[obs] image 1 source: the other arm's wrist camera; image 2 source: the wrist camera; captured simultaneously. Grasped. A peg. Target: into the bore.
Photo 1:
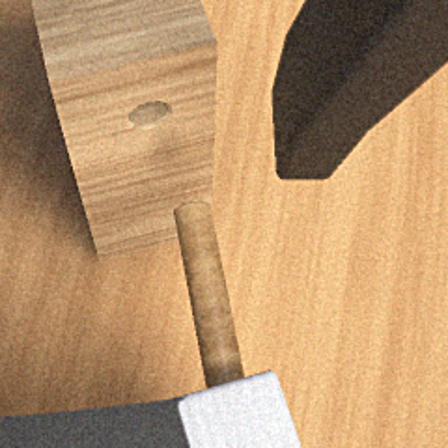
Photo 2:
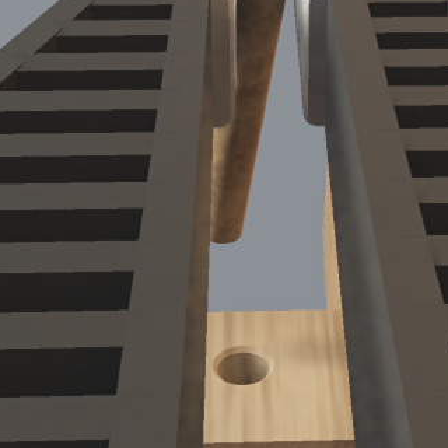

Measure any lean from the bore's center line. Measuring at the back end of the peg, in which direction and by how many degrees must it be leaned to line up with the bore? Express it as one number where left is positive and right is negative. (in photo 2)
+9°
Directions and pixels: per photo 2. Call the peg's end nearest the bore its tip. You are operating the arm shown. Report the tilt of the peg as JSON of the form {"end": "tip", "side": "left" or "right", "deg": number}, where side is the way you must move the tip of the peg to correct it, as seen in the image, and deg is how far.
{"end": "tip", "side": "right", "deg": 9}
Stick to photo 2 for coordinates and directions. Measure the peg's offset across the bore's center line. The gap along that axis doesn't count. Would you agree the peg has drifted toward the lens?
No
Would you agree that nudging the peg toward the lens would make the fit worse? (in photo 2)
No
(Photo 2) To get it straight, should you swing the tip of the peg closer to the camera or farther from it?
closer
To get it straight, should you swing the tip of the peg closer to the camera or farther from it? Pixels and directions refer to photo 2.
closer
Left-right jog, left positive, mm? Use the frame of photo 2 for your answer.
-2.9 mm
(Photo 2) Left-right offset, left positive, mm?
2.9 mm
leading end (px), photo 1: [191, 206]
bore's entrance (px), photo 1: [149, 115]
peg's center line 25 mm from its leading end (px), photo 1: [221, 362]
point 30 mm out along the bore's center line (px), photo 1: [198, 270]
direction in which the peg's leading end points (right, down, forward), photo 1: [-0.17, -0.90, 0.41]
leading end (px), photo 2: [219, 230]
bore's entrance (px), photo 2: [243, 365]
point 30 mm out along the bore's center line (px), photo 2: [241, 173]
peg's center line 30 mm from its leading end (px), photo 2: [254, 38]
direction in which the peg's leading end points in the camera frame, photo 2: [-0.17, 0.88, 0.45]
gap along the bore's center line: 20.4 mm
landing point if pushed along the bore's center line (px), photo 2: [222, 357]
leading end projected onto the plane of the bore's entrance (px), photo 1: [158, 104]
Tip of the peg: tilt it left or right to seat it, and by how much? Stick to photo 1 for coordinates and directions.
Left by 7°
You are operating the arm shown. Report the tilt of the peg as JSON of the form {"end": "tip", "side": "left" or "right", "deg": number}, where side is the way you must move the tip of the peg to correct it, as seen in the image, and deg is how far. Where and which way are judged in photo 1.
{"end": "tip", "side": "left", "deg": 7}
